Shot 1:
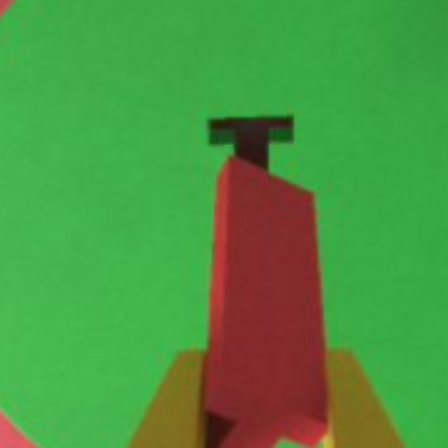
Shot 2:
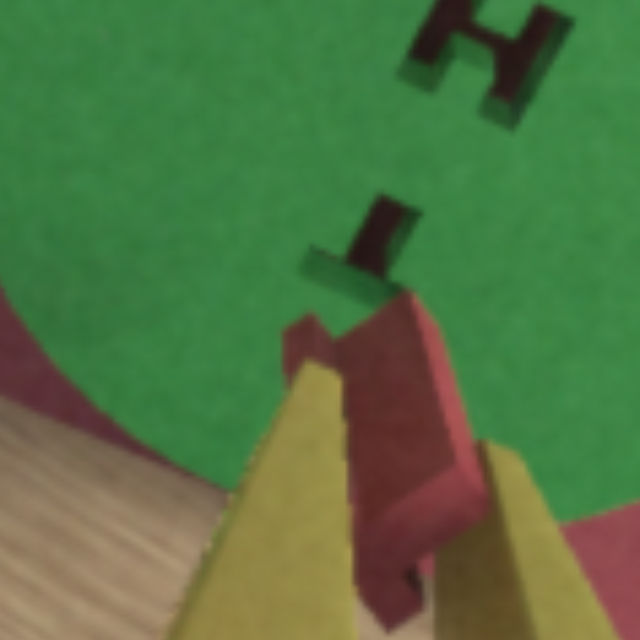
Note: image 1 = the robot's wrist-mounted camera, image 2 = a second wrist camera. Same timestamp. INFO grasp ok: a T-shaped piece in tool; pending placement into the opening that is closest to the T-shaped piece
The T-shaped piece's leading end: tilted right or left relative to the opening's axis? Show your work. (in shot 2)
Leading end at (371, 344)
30 mm back along its center line: (394, 464)
If it were straight, that would be at (363, 521)
The difference has a component of 28.5 px right
At about 12.18 px/mm, that's 28.5 / 12.18 = 2.3 mm
Its rear end leans asin(2.3 / 30) = 4° that way, so its leading end points left
=> Left
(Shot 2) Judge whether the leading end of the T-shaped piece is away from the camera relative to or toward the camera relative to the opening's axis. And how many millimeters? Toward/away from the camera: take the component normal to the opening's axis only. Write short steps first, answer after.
Shot 2: leading end at (371, 344), opening at (374, 250)
Shot 1: leading end at (249, 210), opening at (251, 159)
Let g be the gap along the axis, d the offset away from shot 2's camera, and s the offset to the right in shot 2
s ≈ 0.1 mm
In shot 2 it looks 9.0 mm out along the axis: 0.45 g + 0.89 d = 9.0
In shot 1 it looks 6.5 mm out along the axis: 0.31 g - 0.84 d + 0.43 s = 6.5
Solving: g = 20.3 mm, d = -0.2 mm
=> 0.2 mm toward
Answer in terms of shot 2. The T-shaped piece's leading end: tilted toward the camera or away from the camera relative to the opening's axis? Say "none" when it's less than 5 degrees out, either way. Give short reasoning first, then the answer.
Leading end at (371, 344)
30 mm back along its center line: (394, 464)
If it were straight, that would be at (363, 521)
The difference has a component of 54.5 px toward the camera
At about 10.12 px/mm, that's 54.5 / 10.12 = 5.4 mm
Its rear end leans asin(5.4 / 30) = 10° that way, so its leading end points away from the camera
=> Away
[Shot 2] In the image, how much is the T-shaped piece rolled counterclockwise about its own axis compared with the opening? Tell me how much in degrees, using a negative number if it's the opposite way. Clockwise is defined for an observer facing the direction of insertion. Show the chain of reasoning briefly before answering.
Across its leading end, its midline runs from (318, 380) to (424, 308)
Matched to the opening, that would run from (343, 399) to (399, 288)
So it's rolled about 29° clockwise
=> -29
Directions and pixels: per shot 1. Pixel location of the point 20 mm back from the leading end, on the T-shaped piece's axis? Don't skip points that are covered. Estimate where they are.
(249, 303)
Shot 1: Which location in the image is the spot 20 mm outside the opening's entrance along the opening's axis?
(249, 208)
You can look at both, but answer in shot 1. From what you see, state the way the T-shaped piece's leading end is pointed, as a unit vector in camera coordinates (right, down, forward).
[0.04, -0.71, 0.70]
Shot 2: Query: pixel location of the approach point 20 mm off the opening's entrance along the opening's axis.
(370, 344)
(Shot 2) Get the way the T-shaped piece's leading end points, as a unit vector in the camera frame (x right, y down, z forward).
[-0.04, -0.24, 0.97]
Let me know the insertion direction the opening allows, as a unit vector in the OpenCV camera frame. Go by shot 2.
[0.05, -0.41, 0.91]
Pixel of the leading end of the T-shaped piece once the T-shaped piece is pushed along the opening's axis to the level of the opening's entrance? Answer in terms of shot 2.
(374, 249)
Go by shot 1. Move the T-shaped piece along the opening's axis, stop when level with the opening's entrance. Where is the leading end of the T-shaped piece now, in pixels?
(251, 160)
